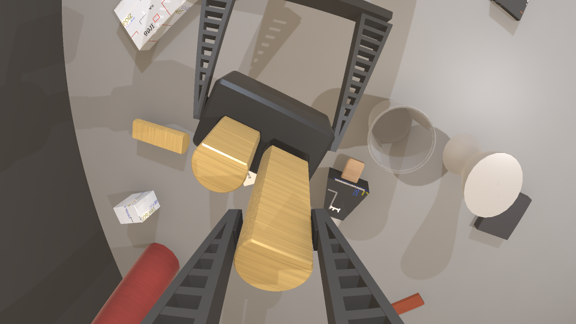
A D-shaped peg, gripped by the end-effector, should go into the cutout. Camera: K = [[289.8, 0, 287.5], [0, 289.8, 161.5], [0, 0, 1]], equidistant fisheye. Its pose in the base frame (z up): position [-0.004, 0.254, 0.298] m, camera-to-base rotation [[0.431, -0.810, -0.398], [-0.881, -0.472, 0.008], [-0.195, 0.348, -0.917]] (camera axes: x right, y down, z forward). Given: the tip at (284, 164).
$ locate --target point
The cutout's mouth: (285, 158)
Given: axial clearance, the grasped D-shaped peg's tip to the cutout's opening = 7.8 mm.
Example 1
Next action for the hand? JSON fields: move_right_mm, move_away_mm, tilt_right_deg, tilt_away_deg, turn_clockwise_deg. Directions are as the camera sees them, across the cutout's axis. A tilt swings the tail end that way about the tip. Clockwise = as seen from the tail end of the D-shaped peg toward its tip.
{"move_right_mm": 0.1, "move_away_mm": -0.1, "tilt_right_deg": 0, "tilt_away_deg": 0, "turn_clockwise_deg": 0}
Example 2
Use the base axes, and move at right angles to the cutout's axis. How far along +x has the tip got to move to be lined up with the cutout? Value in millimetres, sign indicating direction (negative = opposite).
0
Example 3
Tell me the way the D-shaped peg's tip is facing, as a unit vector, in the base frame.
[0.00, 0.17, -0.98]
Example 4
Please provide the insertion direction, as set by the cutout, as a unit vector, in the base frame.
[0.00, 0.17, -0.98]
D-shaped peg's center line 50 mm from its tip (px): (278, 218)
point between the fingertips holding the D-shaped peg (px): (276, 219)
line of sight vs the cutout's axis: 24.3 degrees
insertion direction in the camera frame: [0.04, -0.42, 0.91]
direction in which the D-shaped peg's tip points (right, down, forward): [0.04, -0.42, 0.91]
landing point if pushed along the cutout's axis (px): (285, 158)
